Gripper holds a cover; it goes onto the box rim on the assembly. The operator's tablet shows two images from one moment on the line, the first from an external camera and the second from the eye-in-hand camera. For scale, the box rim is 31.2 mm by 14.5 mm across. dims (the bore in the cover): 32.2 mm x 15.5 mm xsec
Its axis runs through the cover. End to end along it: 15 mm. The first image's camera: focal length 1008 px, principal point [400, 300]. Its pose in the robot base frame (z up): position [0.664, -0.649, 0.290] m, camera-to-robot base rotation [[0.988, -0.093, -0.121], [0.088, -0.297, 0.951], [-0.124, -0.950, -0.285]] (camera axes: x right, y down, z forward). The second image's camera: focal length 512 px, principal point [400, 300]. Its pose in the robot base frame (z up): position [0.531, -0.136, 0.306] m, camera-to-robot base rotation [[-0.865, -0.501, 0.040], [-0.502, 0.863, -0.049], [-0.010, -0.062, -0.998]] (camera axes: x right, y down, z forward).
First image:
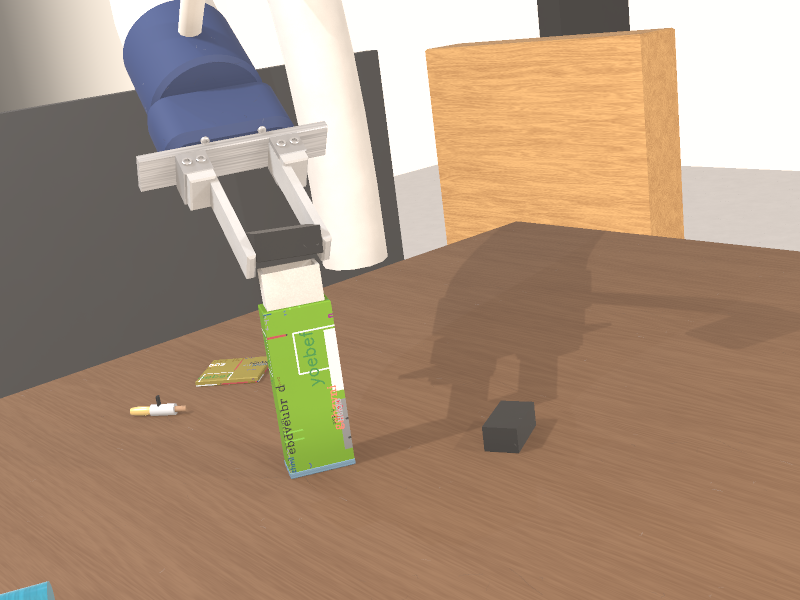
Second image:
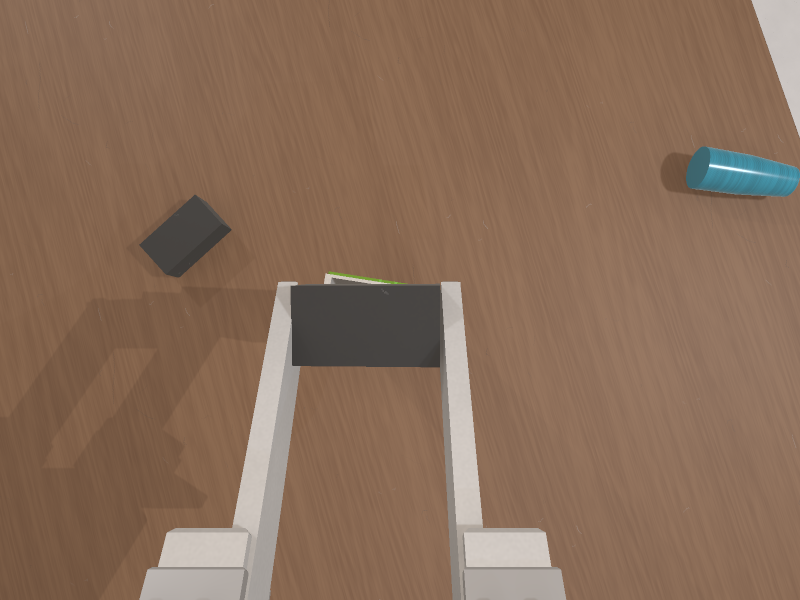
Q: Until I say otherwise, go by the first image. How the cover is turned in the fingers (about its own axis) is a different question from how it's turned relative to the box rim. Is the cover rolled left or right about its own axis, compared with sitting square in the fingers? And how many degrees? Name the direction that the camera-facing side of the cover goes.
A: 0 degrees
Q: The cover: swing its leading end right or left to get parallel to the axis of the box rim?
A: Right
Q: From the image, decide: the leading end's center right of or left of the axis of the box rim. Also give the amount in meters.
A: Left, 0.001 m
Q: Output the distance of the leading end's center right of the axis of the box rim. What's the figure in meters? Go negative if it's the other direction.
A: -0.001
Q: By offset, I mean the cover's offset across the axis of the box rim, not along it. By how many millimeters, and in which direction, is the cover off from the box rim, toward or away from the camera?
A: 4 mm away from the camera
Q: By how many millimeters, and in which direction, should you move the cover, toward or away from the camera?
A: 4 mm toward the camera
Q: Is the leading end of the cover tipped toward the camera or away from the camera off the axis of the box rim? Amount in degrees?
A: Toward, 8 degrees
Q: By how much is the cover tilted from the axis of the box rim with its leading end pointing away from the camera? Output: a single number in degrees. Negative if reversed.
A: -8
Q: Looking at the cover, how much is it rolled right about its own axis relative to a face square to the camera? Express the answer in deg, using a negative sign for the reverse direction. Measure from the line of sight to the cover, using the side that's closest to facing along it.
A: 17
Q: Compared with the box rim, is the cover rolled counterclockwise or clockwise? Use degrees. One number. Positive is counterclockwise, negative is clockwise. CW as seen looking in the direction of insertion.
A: 9
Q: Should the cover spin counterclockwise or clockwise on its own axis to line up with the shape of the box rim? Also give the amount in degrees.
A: Clockwise, 9 degrees
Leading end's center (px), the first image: [285, 256]
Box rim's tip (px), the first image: [287, 266]
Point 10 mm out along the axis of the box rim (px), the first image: [285, 248]
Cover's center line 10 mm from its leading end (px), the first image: [282, 238]
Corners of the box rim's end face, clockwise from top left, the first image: [257, 269], [313, 258], [319, 263], [261, 274]
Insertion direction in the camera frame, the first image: [0.12, 0.95, 0.29]
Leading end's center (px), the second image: [372, 320]
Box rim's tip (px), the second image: [375, 307]
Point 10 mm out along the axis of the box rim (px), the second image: [373, 305]
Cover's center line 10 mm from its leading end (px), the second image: [367, 324]
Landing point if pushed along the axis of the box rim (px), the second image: [373, 320]
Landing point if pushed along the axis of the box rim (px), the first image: [286, 264]
